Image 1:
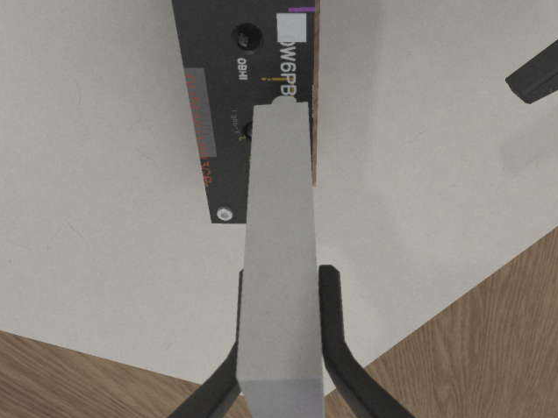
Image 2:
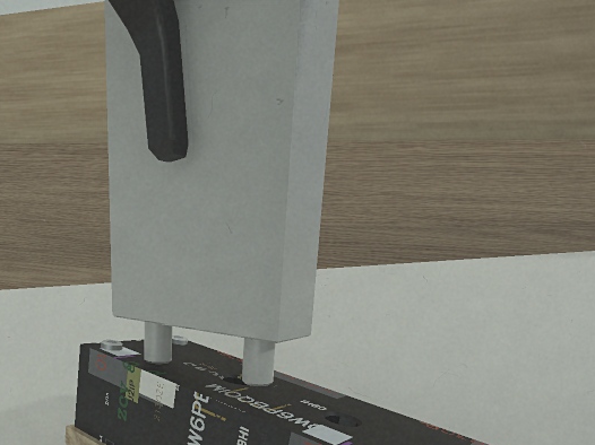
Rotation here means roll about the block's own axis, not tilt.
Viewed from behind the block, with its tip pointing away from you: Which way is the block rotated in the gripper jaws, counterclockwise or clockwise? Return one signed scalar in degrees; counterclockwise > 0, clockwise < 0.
5

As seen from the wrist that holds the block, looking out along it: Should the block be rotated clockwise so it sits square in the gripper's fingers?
yes

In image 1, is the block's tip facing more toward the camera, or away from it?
away
